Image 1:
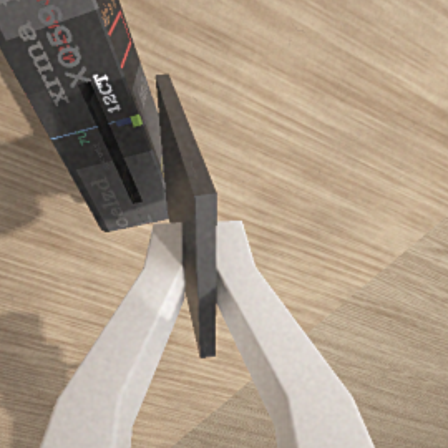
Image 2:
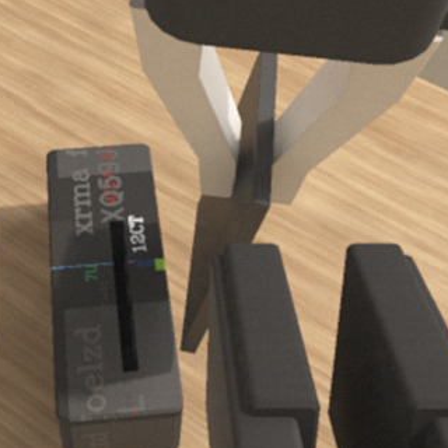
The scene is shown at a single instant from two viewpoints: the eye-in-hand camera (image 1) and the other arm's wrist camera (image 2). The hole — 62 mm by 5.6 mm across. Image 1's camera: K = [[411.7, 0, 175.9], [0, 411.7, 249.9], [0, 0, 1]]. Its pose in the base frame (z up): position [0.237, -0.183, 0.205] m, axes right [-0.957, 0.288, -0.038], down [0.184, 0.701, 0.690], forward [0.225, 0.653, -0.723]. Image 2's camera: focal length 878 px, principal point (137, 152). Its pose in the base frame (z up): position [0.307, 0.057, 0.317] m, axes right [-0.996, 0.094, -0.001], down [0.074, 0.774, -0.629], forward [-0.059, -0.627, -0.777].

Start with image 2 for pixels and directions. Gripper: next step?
Swing the held object's rear end 10.7° left, pivoting on its leading end. Twist it 13.6° counterclockwise, as seen from its rear end. Shift the held object 25.6 mm left and 2.2 mm towards the camera. Then guide it straight in.
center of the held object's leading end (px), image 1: (167, 149)
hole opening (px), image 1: (113, 149)
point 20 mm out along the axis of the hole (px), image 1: (106, 174)
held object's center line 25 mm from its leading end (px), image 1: (176, 180)
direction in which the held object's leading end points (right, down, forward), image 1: [-0.14, -0.64, 0.75]
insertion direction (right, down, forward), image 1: [0.04, -0.69, 0.72]
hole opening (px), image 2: (123, 291)
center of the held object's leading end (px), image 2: (196, 274)
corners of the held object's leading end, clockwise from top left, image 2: (197, 204), (210, 207), (194, 354), (179, 351)
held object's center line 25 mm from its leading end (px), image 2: (214, 234)
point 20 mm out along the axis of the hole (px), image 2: (122, 261)
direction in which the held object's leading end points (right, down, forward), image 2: [-0.19, 0.63, 0.75]
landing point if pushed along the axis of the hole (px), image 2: (194, 289)
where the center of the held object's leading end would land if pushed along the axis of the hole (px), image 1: (169, 138)
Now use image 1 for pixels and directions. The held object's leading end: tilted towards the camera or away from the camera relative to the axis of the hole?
away
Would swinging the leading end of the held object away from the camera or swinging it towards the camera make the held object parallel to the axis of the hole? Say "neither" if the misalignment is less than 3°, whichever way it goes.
towards
